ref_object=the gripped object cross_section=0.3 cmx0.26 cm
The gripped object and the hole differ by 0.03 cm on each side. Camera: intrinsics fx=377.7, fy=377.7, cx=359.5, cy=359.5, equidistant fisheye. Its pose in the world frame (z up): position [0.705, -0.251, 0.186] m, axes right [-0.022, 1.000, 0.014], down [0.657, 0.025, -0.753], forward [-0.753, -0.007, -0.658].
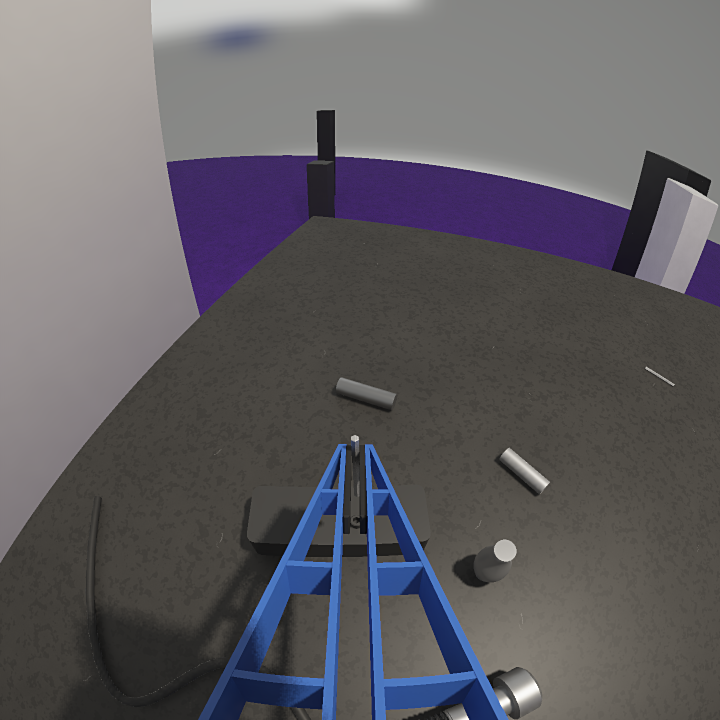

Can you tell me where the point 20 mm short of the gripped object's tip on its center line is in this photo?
[356, 465]
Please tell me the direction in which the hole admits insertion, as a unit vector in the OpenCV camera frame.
[-0.01, 0.75, 0.66]
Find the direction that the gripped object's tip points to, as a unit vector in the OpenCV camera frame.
[0.02, 0.79, 0.61]
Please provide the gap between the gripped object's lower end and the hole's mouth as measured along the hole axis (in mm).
37.6
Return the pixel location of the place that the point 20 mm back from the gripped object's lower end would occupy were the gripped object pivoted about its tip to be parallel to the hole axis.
[357, 468]
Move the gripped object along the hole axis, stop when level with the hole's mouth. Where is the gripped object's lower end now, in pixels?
[356, 529]
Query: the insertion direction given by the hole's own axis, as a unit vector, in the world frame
[0.00, 0.00, -1.00]
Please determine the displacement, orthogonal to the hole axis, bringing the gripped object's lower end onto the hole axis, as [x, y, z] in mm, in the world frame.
[-5.5, -0.3, 0.0]
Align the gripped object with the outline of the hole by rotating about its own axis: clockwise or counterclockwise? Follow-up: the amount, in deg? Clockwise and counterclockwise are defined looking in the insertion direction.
Can't tell exactly from this view: somewhere between 12° clockwise and 32° counterclockwise. I'd look again from closer, or from another side.
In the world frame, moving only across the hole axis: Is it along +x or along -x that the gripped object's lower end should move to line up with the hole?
-x
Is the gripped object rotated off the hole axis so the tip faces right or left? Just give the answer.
right
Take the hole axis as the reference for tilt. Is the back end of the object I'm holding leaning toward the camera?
No.
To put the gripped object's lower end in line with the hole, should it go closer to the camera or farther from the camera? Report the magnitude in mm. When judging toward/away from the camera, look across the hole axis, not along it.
5.5 mm farther
